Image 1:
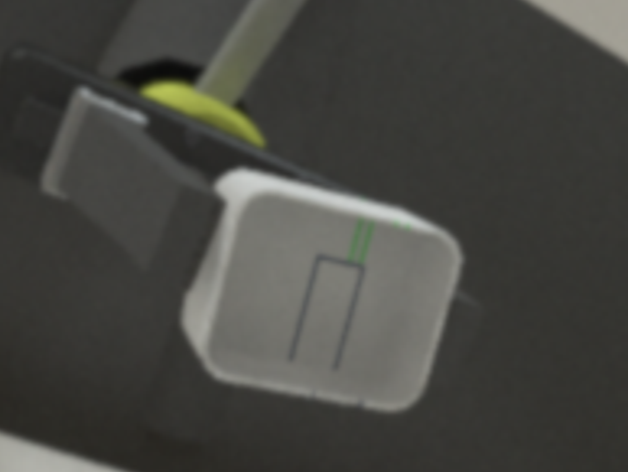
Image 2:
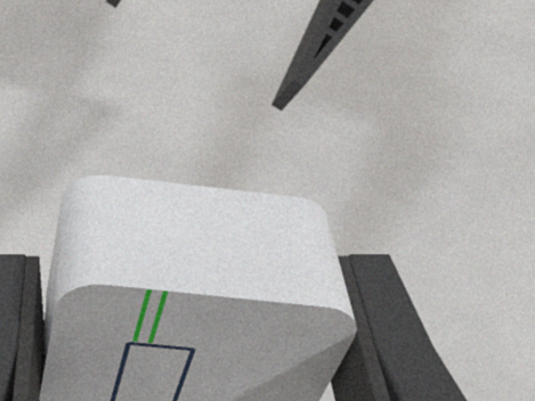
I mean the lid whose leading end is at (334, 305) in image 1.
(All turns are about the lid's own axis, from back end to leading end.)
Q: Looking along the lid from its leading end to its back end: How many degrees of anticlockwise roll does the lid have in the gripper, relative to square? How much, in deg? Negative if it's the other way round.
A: 9
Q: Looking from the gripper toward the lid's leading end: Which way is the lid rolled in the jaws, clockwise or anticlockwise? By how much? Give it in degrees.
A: clockwise, 9°
